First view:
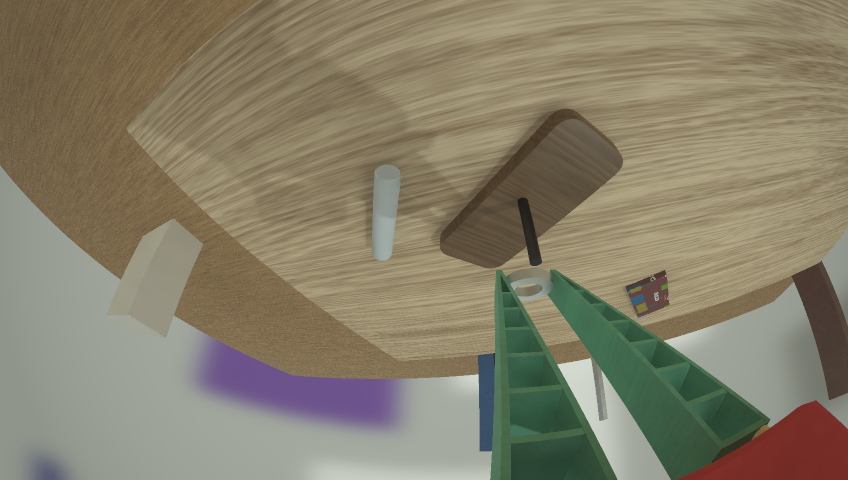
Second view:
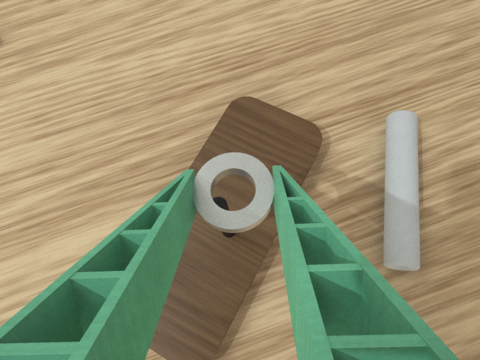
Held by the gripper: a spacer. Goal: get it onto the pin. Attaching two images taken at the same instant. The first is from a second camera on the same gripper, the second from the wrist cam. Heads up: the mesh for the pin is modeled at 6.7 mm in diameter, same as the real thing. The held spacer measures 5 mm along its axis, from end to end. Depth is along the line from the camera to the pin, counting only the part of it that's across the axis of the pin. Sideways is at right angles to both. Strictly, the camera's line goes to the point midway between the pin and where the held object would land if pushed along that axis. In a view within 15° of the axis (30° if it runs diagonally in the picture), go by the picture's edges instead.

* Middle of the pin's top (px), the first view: (536, 262)
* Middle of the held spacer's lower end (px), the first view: (526, 281)
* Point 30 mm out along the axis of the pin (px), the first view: (545, 315)
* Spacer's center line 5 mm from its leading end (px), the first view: (527, 289)
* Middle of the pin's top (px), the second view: (218, 205)
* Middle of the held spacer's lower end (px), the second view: (234, 194)
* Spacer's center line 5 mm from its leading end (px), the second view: (233, 189)
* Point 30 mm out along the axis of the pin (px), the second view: (205, 175)
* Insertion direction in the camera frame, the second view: [0.05, 0.34, 0.94]
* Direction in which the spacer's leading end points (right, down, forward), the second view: [0.05, 0.36, 0.93]
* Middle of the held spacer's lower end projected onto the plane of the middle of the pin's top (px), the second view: (236, 203)
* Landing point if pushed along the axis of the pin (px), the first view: (523, 263)
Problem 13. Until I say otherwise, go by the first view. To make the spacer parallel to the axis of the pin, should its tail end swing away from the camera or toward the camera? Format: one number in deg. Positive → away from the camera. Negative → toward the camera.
-1
